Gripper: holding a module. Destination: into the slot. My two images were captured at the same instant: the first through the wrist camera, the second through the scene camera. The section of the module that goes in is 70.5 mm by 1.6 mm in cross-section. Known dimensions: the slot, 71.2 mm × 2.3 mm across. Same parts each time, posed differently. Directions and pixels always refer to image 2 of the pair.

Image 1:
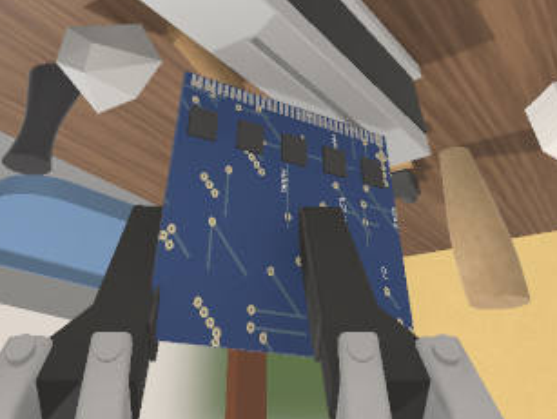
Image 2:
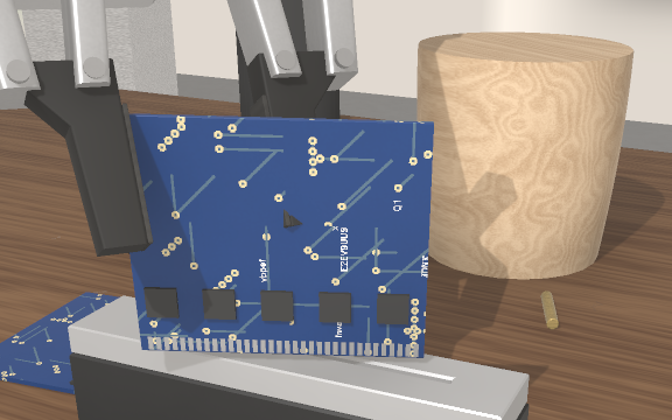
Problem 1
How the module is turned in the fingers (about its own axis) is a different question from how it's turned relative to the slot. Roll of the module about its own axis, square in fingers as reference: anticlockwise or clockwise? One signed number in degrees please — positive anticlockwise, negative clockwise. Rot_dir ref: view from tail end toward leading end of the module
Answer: -29

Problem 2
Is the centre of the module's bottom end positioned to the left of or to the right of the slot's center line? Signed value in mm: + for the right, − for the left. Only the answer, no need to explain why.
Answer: -9.1

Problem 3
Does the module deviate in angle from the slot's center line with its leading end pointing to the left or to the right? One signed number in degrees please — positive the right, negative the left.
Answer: 0

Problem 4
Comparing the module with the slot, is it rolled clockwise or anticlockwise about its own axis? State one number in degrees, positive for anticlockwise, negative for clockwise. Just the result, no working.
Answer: 22

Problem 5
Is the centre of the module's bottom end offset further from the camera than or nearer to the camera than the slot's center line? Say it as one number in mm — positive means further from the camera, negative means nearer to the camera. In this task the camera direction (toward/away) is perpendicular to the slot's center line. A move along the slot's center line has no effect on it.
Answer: -3.7

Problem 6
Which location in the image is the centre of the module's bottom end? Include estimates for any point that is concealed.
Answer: (283, 352)

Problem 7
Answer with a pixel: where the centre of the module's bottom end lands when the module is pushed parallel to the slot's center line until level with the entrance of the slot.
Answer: (283, 361)

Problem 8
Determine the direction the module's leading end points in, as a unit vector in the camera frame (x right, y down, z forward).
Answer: [-0.02, 0.87, 0.48]

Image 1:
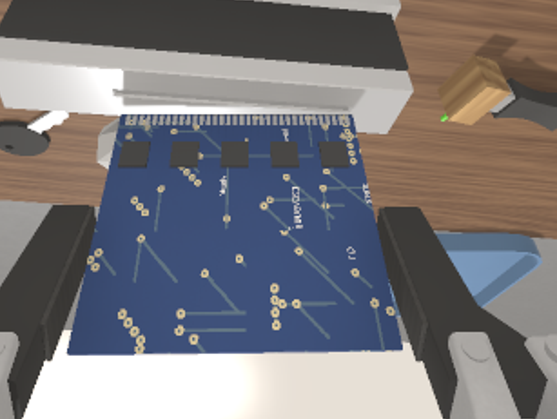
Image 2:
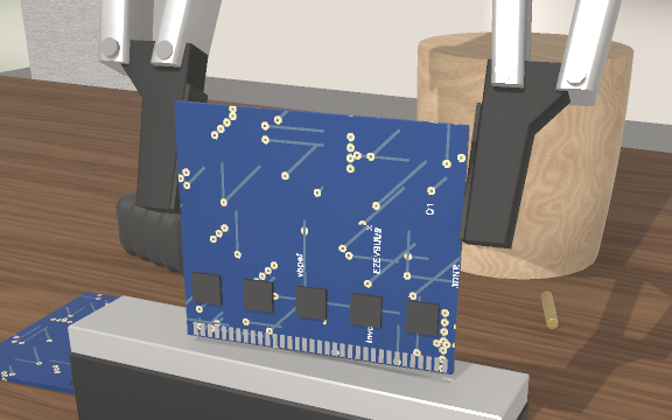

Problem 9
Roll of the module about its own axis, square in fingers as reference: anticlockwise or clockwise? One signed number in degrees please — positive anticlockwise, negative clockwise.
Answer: 0

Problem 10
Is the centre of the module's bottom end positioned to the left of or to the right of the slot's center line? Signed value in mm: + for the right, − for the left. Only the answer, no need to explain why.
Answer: -0.7

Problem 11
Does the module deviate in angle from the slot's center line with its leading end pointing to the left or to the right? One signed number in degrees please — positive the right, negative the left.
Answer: -1

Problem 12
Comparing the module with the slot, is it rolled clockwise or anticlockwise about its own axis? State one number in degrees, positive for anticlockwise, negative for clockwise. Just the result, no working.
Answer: 6

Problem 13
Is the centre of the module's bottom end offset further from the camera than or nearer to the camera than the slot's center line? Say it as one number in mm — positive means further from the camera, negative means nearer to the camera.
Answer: -4.1

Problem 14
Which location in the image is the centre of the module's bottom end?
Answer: (316, 353)

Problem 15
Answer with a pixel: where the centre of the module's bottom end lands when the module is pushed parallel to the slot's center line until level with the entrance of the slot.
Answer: (316, 361)

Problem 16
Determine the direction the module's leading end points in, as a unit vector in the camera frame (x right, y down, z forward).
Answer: [-0.03, 0.92, 0.39]

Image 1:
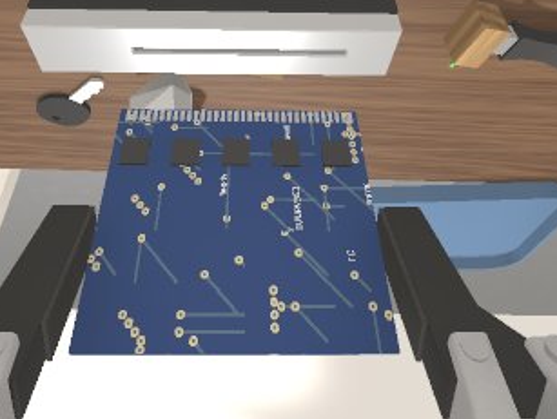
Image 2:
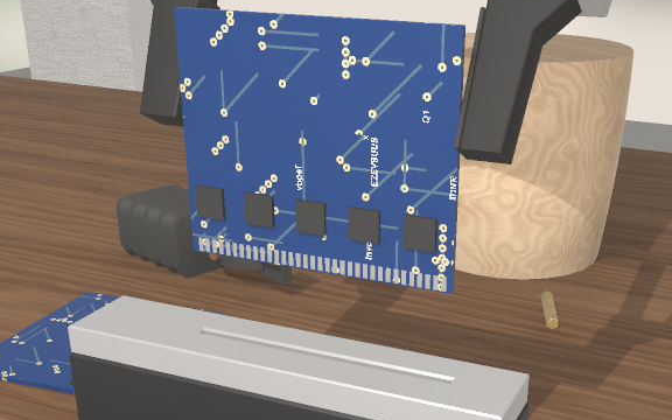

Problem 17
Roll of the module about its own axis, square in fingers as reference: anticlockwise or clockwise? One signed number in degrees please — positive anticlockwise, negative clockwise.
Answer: 0

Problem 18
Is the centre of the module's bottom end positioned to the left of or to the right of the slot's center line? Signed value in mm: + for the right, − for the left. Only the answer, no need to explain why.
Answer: 0.0

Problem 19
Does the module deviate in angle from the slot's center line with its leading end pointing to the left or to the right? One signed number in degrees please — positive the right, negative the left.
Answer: 0

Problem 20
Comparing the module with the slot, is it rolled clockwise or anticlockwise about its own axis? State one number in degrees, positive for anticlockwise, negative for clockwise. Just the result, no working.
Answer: 0

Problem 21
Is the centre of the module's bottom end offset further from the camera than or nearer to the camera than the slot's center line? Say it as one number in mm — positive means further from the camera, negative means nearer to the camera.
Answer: 0.0

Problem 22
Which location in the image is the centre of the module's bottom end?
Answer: (317, 270)

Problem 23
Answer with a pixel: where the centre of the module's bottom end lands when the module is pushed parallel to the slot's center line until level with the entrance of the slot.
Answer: (319, 353)

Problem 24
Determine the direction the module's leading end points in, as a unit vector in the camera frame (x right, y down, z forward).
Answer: [-0.01, 0.91, 0.42]

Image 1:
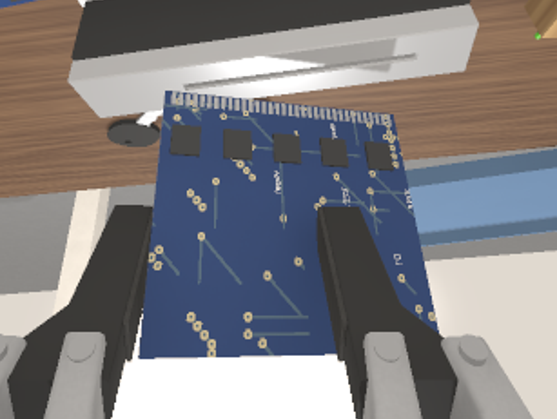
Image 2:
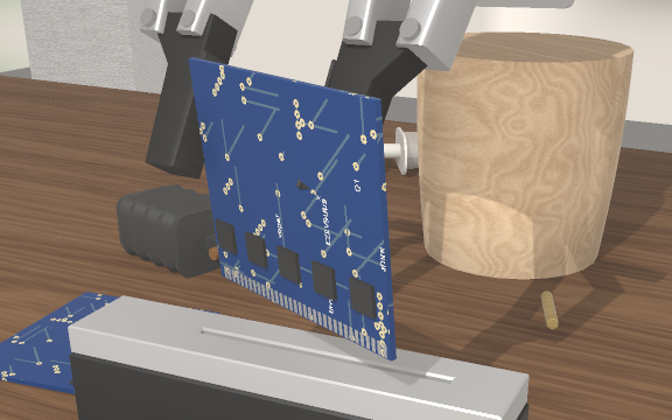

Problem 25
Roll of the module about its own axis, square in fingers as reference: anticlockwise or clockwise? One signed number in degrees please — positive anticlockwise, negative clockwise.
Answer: -14

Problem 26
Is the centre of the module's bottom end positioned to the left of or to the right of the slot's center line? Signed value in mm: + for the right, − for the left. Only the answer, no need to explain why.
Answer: -4.4

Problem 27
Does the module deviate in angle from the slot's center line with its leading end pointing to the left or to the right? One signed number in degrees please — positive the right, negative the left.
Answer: 4

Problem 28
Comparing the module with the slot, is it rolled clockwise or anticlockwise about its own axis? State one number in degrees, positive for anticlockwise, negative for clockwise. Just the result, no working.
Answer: -25

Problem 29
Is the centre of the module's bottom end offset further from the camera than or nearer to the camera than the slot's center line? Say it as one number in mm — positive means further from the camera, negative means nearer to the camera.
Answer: 2.4

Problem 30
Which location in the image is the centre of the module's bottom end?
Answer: (300, 313)

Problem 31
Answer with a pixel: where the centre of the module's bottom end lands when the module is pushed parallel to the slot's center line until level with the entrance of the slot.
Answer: (301, 350)

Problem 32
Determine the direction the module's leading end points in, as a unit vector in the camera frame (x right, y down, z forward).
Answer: [0.05, 0.88, 0.47]

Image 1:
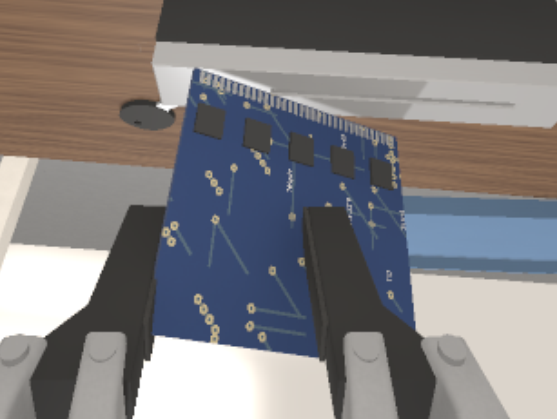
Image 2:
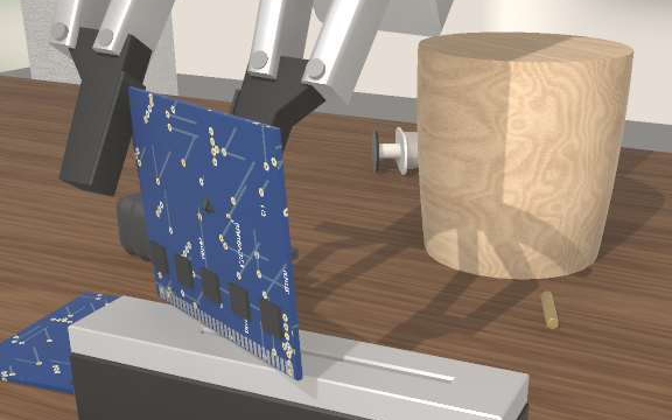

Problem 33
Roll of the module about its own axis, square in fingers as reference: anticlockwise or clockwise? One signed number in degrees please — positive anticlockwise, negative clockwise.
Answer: -27

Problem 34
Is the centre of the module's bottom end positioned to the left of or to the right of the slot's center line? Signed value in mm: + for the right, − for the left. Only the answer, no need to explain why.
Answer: -24.4

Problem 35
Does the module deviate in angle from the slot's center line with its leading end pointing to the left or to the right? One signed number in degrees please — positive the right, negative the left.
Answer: 3

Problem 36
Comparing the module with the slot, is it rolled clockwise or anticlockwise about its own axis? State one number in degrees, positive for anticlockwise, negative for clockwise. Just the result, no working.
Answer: -27

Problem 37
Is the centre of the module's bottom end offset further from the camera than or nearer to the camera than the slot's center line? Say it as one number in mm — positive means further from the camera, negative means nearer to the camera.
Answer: 10.6

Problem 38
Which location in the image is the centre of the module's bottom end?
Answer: (223, 333)

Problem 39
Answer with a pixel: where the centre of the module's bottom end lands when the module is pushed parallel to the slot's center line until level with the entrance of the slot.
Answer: (223, 340)

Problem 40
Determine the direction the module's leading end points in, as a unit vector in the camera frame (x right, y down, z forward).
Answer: [0.04, 0.90, 0.44]

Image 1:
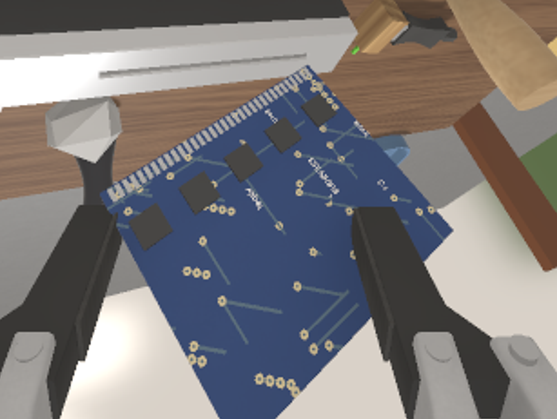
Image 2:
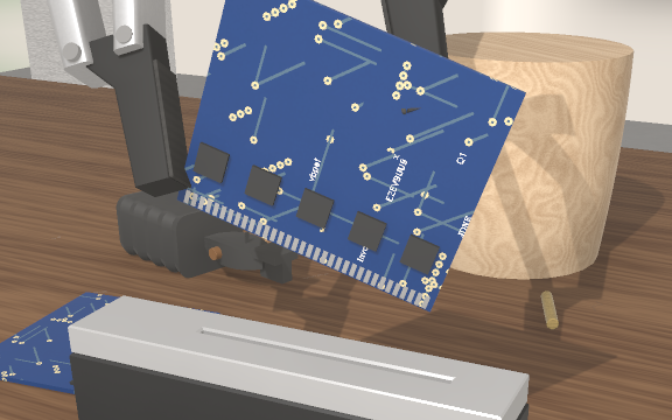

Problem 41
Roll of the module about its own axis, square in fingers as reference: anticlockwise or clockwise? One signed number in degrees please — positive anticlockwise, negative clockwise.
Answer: -9

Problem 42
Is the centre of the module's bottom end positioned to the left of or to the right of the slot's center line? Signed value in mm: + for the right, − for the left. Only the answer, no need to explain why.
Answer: -3.3

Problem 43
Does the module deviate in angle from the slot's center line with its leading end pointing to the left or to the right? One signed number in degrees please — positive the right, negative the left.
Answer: -18

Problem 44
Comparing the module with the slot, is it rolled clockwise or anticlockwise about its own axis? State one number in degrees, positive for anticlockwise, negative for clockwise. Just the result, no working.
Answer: 9

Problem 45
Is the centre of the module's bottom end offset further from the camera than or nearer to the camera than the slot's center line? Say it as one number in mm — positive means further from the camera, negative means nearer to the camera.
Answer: 8.9

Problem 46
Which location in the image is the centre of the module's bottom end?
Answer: (303, 254)

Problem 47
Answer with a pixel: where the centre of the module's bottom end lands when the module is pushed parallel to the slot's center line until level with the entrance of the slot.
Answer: (306, 339)

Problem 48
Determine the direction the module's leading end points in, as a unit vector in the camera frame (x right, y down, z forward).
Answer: [-0.33, 0.79, 0.52]
